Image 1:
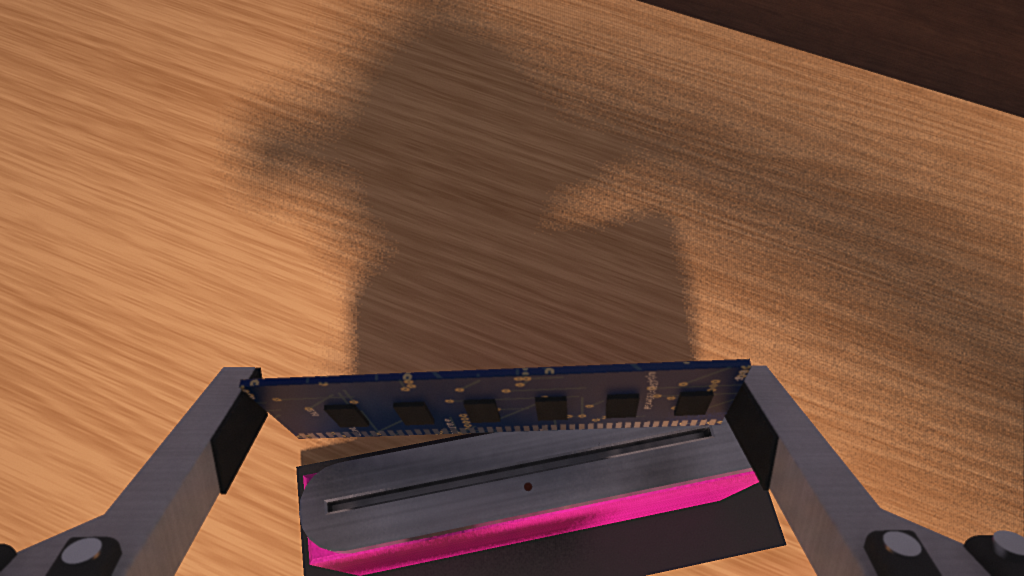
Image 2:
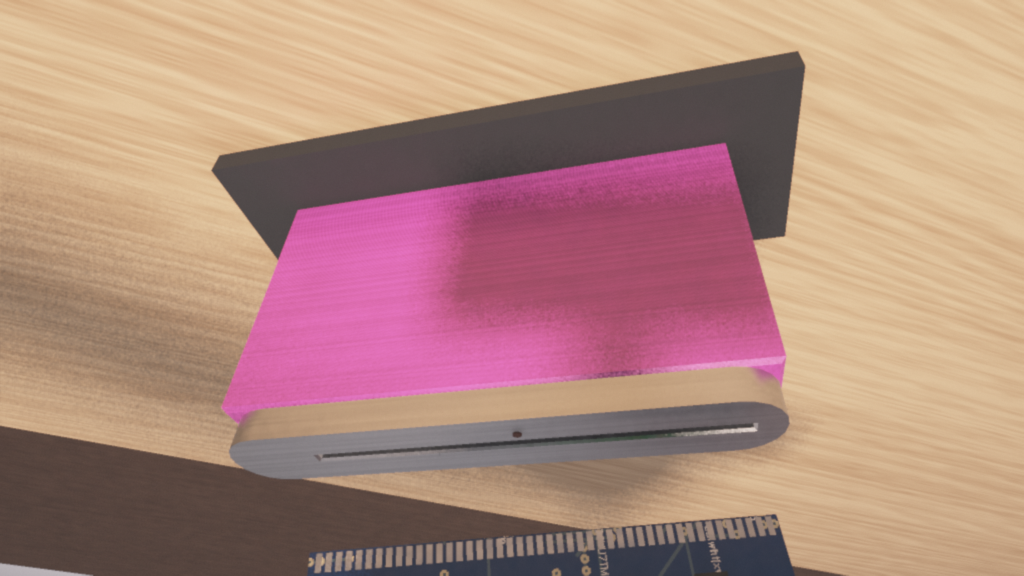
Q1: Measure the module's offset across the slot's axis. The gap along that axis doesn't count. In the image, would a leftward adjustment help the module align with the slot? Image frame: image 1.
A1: No
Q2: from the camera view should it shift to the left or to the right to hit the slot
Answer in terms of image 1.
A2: to the right
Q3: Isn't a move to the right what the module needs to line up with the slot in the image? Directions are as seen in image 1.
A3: Yes
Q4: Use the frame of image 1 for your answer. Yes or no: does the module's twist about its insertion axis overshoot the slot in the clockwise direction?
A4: Yes
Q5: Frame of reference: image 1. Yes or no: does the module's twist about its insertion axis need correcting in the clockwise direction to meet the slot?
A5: No
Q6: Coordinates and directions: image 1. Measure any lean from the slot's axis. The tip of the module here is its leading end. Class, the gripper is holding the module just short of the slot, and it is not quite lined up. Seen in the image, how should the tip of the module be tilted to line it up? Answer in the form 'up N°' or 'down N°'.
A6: up 5°
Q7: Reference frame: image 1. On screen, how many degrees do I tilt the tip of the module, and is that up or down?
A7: 5°, up
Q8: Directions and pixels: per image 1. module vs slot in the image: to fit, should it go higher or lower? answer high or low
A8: low
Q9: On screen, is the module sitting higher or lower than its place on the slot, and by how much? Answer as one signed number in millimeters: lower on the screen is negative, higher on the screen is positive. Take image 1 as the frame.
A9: +6 mm
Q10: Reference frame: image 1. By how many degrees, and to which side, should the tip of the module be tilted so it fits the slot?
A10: 6° to the left
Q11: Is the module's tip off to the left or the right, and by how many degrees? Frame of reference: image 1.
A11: The right, 6°
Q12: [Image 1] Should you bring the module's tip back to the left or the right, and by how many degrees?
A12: The left, 6°
